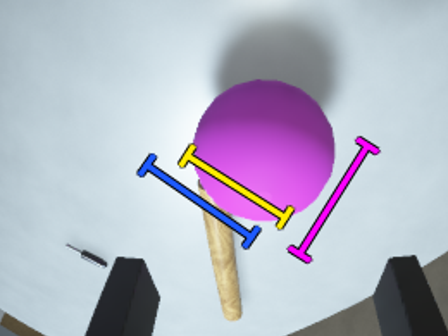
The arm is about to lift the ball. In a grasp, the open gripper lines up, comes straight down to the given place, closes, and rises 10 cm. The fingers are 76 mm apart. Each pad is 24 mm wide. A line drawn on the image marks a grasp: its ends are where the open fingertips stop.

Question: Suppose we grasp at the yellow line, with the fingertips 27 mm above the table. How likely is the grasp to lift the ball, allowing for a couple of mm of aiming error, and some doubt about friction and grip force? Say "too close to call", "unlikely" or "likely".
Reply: unlikely
